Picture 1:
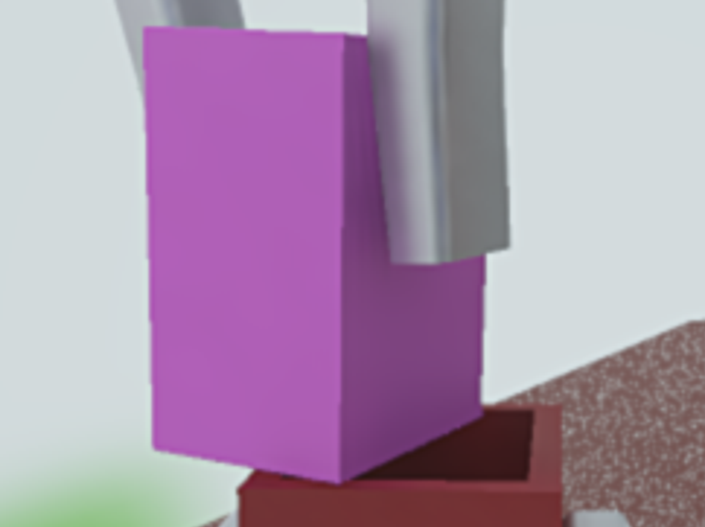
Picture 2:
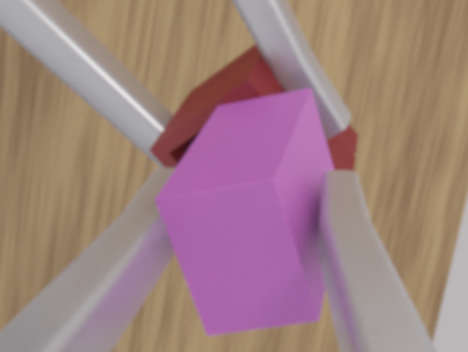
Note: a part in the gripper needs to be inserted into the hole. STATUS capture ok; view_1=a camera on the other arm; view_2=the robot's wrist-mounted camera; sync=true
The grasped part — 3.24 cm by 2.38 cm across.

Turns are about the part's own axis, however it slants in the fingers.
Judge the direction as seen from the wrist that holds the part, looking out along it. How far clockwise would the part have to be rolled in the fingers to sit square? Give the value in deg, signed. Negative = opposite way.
15.6
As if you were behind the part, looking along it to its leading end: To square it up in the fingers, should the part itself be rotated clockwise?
Yes
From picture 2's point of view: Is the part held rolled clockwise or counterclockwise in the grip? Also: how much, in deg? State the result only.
15.6 degrees counterclockwise
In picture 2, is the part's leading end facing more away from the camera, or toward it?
Away
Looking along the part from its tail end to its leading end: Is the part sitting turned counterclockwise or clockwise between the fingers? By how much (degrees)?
15.6 degrees counterclockwise
